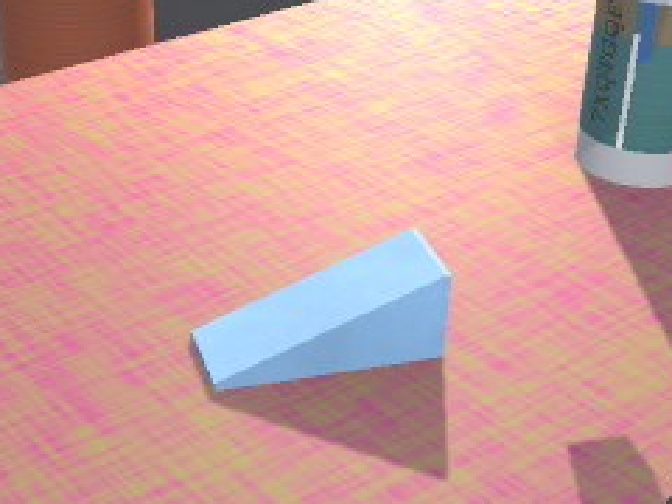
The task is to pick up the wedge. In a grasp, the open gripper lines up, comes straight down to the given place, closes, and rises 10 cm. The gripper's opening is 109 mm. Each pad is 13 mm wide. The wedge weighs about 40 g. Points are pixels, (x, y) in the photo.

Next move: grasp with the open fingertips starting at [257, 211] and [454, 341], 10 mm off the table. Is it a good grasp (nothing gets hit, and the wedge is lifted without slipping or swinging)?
Yes
